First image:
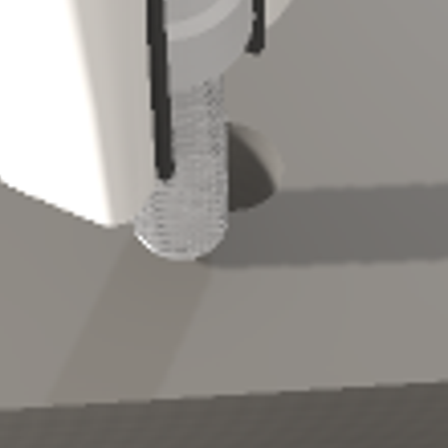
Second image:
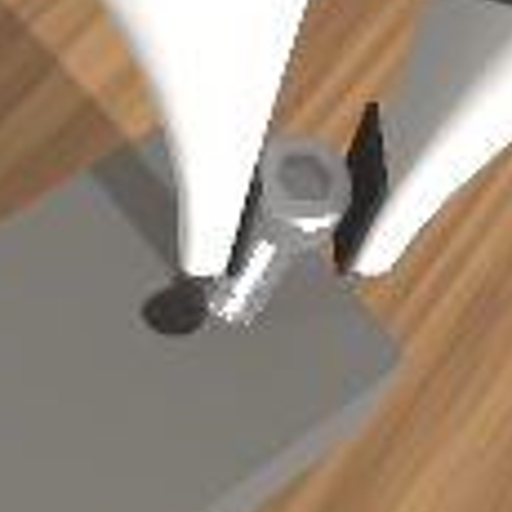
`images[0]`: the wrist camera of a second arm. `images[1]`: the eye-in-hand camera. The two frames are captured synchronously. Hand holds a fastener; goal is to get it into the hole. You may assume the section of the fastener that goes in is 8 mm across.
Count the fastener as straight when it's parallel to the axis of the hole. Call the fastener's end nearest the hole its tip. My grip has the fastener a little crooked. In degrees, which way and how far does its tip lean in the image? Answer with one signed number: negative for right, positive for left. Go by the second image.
7.9°

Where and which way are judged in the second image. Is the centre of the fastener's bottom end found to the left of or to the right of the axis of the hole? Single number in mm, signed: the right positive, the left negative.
8.0

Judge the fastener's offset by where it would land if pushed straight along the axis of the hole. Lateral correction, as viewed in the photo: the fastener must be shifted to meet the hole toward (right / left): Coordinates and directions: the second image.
Left

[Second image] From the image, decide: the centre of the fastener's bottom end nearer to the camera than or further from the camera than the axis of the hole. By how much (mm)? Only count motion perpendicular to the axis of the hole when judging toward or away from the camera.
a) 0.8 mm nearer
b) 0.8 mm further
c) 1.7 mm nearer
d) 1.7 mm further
d

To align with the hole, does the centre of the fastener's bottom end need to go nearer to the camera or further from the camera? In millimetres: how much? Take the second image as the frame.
1.7 mm nearer

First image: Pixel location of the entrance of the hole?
(226, 166)

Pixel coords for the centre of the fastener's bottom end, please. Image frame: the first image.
(181, 219)

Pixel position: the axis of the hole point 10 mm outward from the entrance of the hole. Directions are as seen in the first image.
(235, 90)

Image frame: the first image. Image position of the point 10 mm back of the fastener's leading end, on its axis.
(175, 155)

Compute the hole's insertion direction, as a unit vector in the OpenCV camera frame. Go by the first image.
[-0.04, 0.59, 0.81]

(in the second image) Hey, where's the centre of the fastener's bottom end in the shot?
(233, 299)

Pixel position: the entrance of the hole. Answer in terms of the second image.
(174, 305)

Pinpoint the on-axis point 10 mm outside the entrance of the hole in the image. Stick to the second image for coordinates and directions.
(178, 273)

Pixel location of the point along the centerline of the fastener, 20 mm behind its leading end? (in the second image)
(271, 234)

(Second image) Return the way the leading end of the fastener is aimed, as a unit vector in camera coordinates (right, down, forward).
[-0.13, 0.40, 0.91]

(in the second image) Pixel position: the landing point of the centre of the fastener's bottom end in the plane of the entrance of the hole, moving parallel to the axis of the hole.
(232, 305)

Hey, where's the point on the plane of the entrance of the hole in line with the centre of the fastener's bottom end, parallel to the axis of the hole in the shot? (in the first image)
(179, 233)
